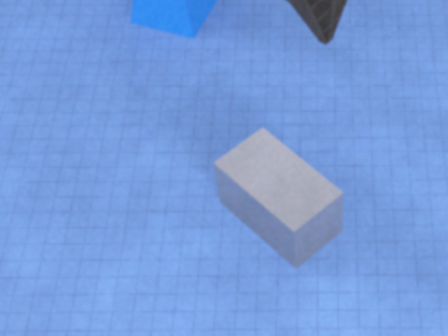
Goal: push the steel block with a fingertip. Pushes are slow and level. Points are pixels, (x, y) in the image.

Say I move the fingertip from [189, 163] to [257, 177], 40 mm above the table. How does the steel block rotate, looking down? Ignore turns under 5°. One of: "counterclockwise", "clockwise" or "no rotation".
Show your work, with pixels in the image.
In the image, it goes mostly right.
The center of mass is at [279, 197]. Projected to the push's height, it's at [278, 183].
The push's line passes through the center of mass.
Pushing right, through the center of mass, slides it with almost no turn.
Answer: no rotation
